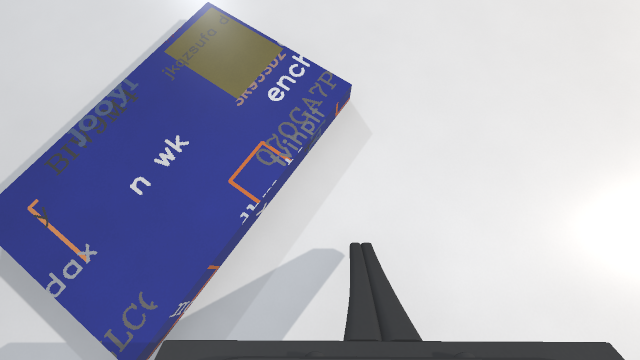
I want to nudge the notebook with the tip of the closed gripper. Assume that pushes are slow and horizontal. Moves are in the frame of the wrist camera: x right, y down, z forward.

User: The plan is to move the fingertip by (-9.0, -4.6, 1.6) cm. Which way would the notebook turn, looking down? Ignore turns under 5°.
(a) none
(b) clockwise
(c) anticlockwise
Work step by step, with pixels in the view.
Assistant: The push goes from (360, 246) to (161, 139).
In the view, it goes mostly left.
The center of mass is at (183, 152).
The push's line passes through the center of mass.
Pushing left, through the center of mass, slides it with almost no turn.
Answer: a

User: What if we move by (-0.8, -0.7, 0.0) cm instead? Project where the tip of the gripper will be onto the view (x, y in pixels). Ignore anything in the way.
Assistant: (339, 230)
